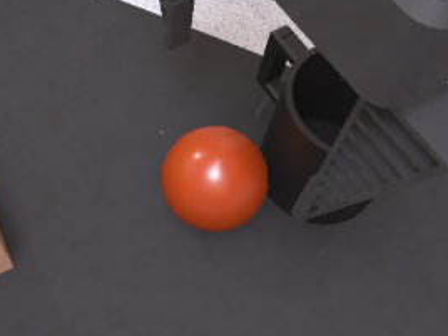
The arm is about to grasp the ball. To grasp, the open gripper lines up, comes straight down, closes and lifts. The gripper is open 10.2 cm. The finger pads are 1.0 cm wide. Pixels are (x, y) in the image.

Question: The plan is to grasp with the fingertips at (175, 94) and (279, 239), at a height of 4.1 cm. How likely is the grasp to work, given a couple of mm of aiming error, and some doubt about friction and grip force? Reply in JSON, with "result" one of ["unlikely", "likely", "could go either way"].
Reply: {"result": "could go either way"}
